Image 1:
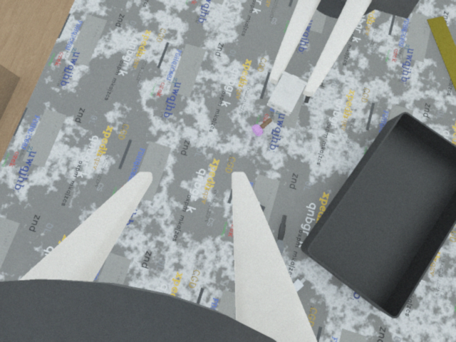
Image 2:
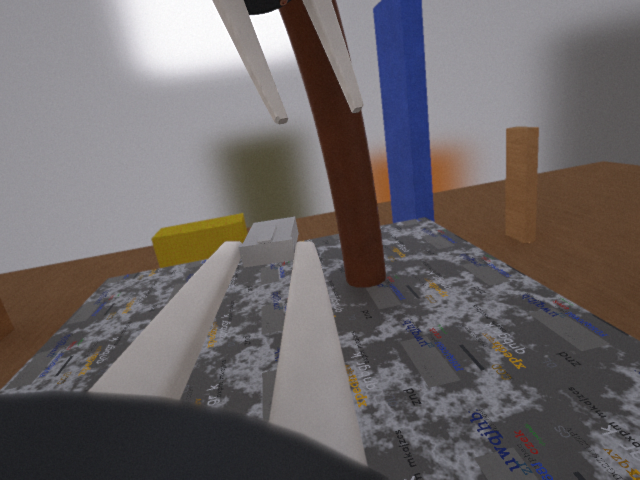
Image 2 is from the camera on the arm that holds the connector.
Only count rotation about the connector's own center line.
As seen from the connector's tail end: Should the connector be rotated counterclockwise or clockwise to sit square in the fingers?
Clockwise
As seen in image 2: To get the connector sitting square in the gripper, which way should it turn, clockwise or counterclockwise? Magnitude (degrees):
Clockwise, 10°
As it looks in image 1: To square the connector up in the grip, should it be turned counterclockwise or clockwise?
Counterclockwise
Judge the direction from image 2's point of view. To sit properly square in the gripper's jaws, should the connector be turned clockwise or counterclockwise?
Clockwise
